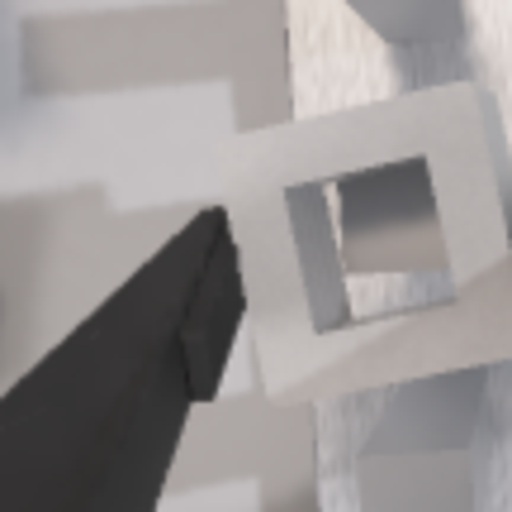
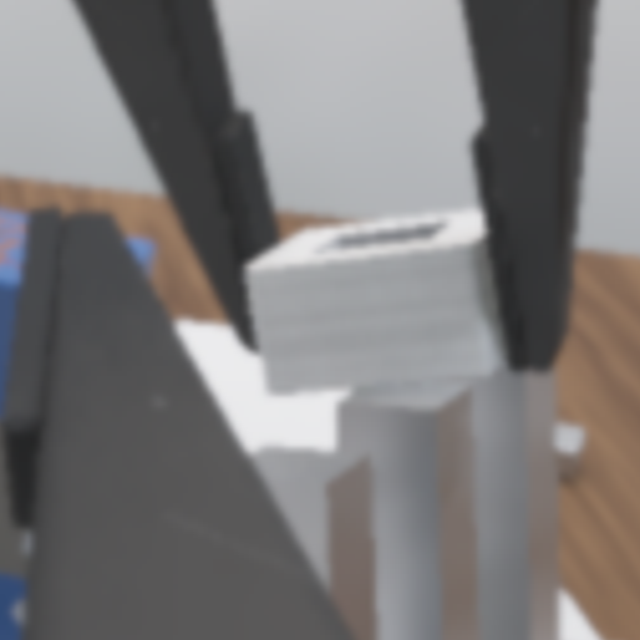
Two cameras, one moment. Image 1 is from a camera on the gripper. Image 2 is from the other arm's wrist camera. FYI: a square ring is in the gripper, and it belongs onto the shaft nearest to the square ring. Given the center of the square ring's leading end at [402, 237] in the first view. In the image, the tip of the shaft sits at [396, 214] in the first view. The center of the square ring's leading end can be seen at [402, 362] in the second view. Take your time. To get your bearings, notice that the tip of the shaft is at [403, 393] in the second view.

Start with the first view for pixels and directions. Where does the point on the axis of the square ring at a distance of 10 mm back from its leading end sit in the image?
[380, 242]
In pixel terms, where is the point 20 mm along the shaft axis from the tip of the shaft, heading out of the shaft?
[376, 218]
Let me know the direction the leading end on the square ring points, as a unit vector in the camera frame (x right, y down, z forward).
[0.15, -0.01, 0.99]
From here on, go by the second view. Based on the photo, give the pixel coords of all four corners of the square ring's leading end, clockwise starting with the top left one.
[263, 398], [321, 350], [533, 327], [493, 375]
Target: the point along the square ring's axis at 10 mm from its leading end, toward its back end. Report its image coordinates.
[388, 273]
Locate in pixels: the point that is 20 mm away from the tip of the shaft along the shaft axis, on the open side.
[397, 217]
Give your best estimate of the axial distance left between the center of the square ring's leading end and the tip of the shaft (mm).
4.2 mm
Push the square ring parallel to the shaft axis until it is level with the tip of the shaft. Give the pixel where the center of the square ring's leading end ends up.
[403, 398]
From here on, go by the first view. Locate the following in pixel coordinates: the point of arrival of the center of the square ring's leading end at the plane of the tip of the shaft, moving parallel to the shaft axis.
[406, 235]
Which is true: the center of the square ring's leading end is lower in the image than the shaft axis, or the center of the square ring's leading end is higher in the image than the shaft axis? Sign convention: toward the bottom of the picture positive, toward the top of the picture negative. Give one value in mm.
2.2
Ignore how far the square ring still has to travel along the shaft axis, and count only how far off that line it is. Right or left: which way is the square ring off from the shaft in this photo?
It's off to the right.
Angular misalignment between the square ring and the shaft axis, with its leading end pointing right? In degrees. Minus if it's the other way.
7
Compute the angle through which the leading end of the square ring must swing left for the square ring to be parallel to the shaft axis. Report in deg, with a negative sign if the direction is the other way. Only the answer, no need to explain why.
7
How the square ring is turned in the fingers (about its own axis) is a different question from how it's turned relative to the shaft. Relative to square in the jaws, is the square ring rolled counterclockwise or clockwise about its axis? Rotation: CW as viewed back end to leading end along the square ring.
Counterclockwise
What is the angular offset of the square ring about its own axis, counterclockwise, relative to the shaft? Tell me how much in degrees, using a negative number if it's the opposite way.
9
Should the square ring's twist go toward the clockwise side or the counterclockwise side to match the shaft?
clockwise
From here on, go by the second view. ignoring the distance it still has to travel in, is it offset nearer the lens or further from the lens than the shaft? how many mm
nearer the lens, 2.4 mm
